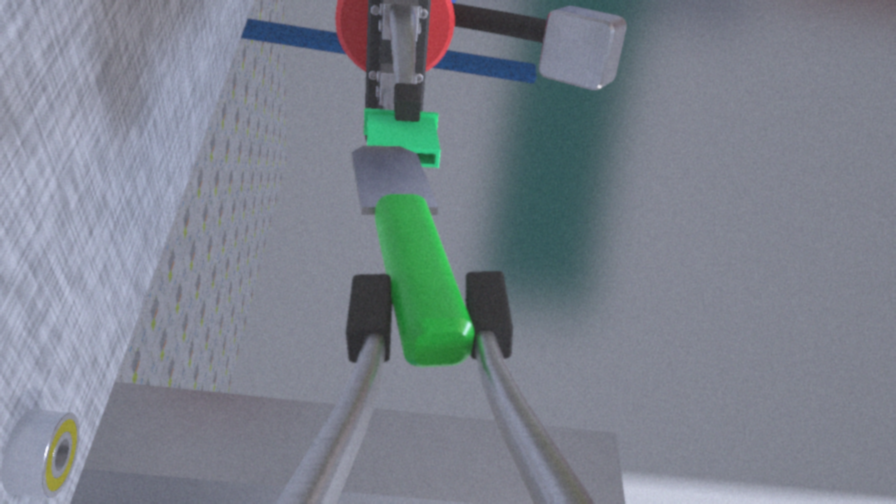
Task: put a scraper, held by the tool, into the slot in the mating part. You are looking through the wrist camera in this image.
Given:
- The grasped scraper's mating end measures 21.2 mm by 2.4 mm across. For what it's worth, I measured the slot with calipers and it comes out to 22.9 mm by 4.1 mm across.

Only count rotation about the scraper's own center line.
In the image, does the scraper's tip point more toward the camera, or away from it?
away
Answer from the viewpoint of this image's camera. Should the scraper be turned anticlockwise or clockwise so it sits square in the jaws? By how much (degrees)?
5.4 deg anticlockwise
